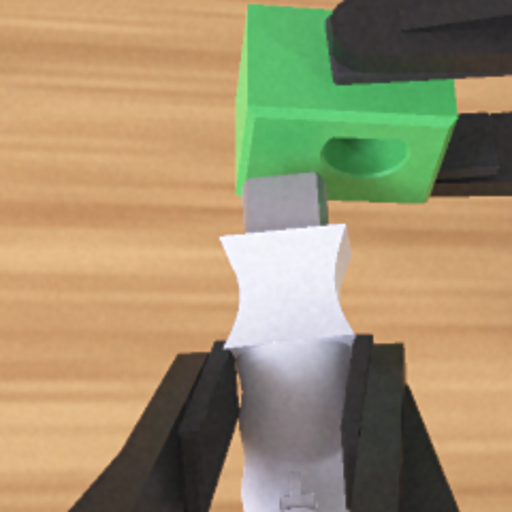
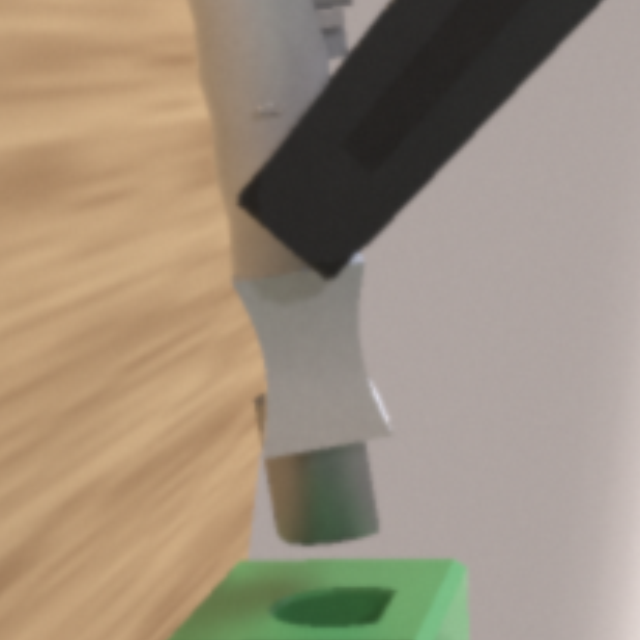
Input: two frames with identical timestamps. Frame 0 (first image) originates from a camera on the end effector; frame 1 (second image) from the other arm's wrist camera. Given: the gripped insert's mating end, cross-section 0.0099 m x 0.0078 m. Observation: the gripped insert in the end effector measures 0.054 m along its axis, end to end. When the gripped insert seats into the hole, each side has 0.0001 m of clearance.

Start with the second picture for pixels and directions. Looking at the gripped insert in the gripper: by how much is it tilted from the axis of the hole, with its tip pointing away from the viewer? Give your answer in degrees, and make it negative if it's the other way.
2
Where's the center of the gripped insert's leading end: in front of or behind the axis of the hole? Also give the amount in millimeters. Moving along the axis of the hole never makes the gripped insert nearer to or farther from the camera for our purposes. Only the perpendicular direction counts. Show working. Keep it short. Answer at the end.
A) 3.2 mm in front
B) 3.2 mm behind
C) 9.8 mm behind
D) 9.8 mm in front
The second picture: tip at (340, 526), hole at (343, 606)
The first picture: tip at (284, 184), hole at (365, 154)
Let g be the gap along the axis, d the offset away from the second picture's camera, and s the offset to the right in the second picture
s ≈ 0.0 mm
In the second picture it looks 6.1 mm out along the axis: 0.96 g + 0.27 d = 6.1
In the first picture it looks -9.8 mm across the axis (right is positive): -1.0 d = -9.8
Solving: g = 3.6 mm, d = 9.8 mm
Final answer: C
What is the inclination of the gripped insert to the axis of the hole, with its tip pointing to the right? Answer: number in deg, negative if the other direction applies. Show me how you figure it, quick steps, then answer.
Tip at (340, 526)
30 mm back along its center line: (276, 143)
If it were straight, that would be at (327, 138)
The difference has a component of 51.3 px to the left
At about 13.35 px/mm, that's 51.3 / 13.35 = 3.8 mm
Its tail end leans asin(3.8 / 30) = 7° that way, so its tip points to the right
Final answer: 7
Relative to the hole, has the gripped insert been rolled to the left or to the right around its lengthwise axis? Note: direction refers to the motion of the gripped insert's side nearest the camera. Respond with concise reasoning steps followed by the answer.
Across its tip, its midline runs from (293, 535) to (387, 517)
Matched to the hole, that would run from (294, 532) to (387, 520)
So it's rolled about 13° to the right
Final answer: Right
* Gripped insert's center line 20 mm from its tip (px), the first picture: (293, 346)
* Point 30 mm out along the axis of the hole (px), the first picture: (378, 385)
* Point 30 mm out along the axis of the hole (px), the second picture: (329, 194)
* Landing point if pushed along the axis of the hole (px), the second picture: (342, 572)
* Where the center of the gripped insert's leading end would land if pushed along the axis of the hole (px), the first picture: (283, 158)
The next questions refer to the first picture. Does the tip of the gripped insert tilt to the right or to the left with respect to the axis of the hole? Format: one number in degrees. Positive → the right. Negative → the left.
-2
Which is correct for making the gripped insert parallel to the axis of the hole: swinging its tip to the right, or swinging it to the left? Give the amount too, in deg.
2° right
